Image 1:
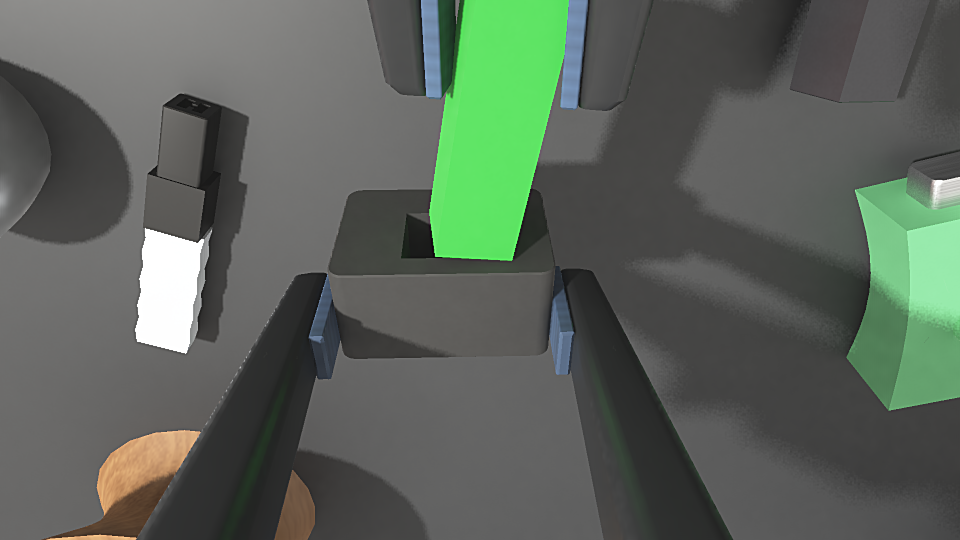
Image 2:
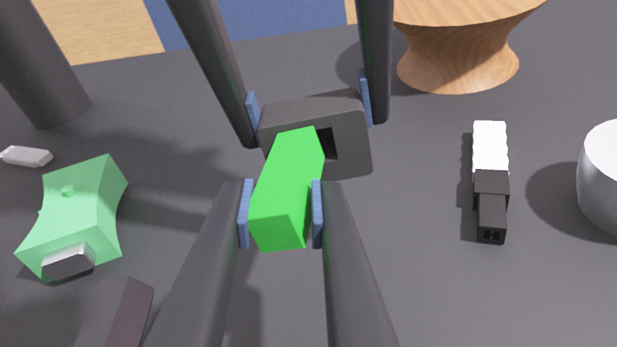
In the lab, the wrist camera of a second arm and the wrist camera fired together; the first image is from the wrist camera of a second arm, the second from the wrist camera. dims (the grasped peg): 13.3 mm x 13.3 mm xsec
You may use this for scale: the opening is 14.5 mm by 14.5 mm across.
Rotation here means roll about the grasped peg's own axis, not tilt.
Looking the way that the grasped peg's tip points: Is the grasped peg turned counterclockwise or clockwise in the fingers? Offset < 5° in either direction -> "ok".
counterclockwise

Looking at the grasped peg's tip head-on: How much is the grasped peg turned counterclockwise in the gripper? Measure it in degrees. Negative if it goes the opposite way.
-20

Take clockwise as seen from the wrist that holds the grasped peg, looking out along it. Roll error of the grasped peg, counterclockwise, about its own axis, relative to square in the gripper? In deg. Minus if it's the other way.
20
